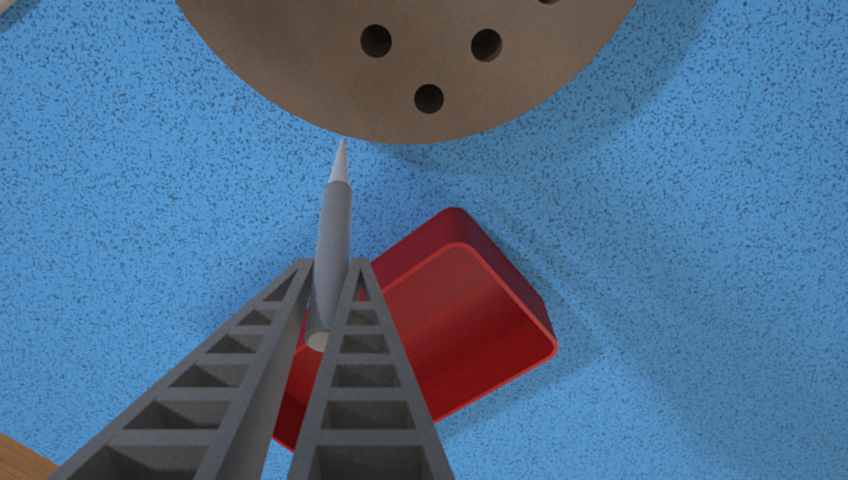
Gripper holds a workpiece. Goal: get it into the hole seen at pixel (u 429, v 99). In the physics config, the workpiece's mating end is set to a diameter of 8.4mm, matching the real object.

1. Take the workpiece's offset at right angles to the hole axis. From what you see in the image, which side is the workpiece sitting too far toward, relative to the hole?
The left
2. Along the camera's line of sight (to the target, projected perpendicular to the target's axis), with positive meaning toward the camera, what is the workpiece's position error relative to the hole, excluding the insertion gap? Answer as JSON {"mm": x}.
{"mm": -18}
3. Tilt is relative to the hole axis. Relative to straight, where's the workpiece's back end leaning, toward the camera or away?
It's leaning away from the camera.
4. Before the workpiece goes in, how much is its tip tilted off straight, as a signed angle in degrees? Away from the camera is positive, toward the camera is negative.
-8.9°
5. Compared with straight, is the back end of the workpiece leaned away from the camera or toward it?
Away from the camera
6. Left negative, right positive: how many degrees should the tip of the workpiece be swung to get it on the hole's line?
6.3°
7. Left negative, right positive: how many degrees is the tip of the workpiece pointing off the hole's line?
-6.3°
